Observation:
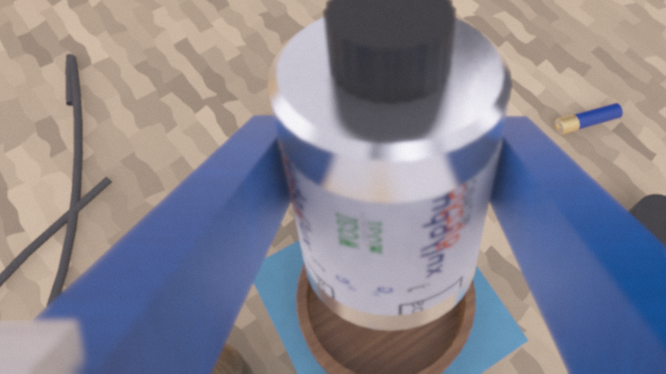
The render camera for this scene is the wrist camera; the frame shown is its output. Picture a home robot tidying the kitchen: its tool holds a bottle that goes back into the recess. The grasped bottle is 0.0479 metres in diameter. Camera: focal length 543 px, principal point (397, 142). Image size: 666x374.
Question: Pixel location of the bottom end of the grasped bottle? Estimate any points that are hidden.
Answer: (390, 252)
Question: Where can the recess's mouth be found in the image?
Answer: (386, 293)
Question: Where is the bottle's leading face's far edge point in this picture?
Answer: (402, 193)
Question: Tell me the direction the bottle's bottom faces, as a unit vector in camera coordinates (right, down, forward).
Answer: [-0.01, 0.70, 0.71]
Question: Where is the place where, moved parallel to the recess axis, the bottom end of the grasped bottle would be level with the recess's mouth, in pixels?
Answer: (387, 272)
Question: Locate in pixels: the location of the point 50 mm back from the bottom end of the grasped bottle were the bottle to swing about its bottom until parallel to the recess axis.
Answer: (403, 172)
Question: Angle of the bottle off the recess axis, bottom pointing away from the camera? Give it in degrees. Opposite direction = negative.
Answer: -14
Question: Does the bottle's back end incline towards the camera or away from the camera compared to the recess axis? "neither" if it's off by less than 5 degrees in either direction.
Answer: away
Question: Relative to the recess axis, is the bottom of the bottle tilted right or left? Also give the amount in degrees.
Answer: right, 5 degrees
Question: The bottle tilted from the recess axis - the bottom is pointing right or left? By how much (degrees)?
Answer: right, 5 degrees
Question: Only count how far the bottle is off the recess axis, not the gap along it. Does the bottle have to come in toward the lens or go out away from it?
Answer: in
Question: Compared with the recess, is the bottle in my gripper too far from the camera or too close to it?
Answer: It's too far from the camera.
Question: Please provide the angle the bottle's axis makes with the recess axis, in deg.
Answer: 15 degrees
